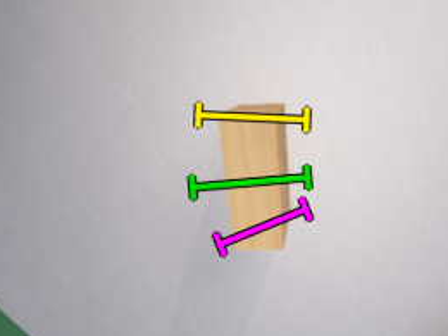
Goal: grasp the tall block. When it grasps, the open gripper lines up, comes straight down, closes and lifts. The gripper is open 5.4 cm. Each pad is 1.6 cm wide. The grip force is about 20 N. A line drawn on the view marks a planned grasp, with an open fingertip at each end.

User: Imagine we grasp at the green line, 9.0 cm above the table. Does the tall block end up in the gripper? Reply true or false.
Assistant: false
